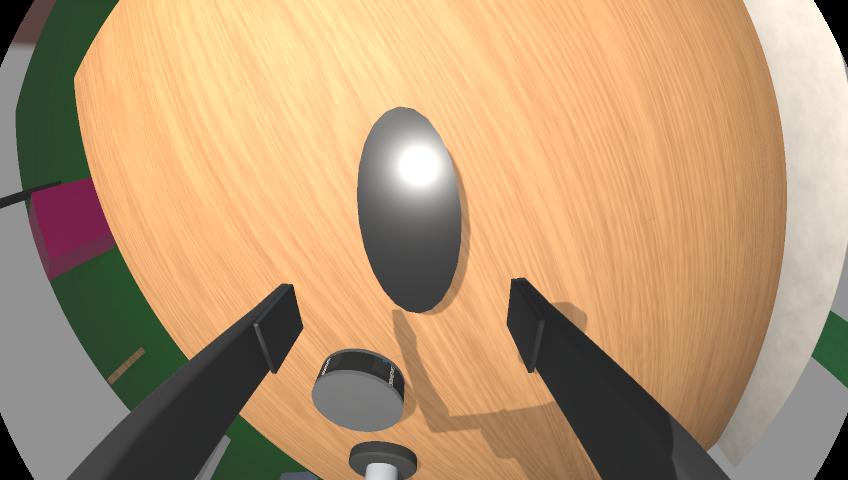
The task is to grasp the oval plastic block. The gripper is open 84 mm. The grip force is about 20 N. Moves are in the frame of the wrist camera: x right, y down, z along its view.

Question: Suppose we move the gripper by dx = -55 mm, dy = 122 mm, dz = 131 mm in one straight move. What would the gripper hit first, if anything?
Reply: The can

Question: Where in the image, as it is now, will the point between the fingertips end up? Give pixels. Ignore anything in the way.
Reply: (356, 395)

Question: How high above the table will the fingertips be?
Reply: 19 mm

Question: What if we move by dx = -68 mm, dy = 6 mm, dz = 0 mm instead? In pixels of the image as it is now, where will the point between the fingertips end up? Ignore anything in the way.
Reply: (249, 311)

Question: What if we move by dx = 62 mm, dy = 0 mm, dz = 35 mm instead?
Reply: (525, 289)
